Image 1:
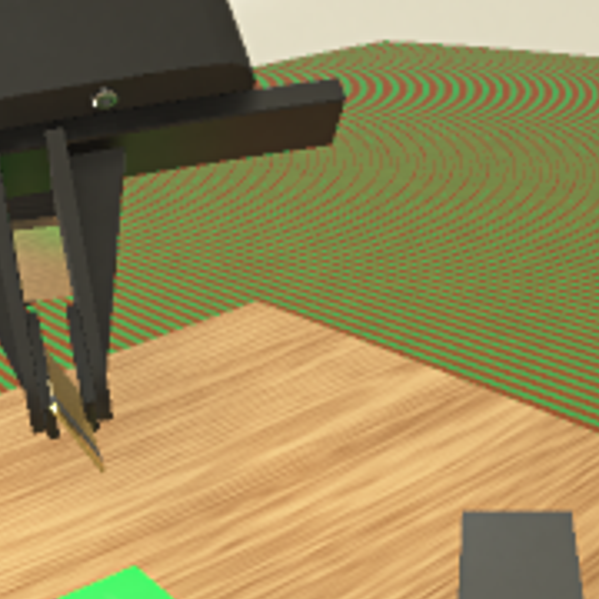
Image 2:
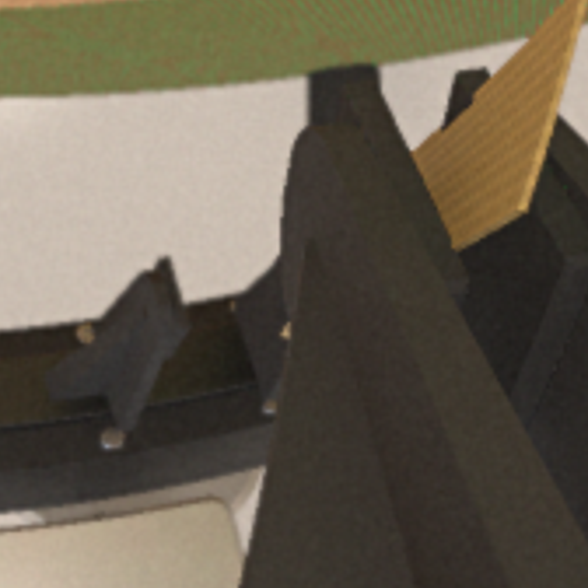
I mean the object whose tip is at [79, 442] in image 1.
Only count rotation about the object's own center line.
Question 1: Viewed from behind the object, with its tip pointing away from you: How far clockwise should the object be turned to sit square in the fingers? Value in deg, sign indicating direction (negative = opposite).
-28

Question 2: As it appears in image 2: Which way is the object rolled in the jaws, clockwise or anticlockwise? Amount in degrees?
28 degrees clockwise
